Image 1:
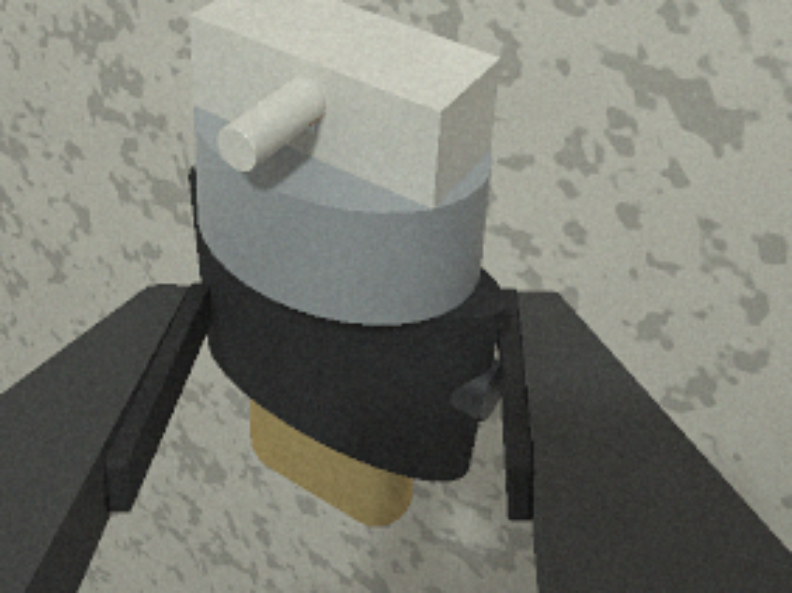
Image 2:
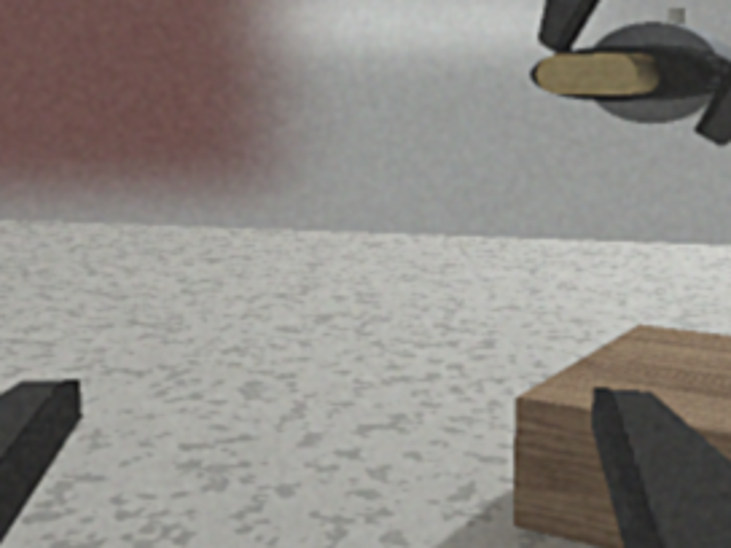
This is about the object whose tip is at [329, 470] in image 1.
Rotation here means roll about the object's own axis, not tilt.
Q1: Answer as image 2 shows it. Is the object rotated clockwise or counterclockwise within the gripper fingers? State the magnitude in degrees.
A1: 29° counterclockwise

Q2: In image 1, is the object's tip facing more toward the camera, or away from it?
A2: away

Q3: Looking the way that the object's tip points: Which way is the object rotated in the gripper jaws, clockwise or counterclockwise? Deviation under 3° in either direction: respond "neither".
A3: clockwise

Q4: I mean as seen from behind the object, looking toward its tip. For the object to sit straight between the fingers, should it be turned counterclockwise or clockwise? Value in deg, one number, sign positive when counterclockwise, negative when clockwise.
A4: 29

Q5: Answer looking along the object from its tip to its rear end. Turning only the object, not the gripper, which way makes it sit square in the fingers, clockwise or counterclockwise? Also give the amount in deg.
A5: 29° clockwise
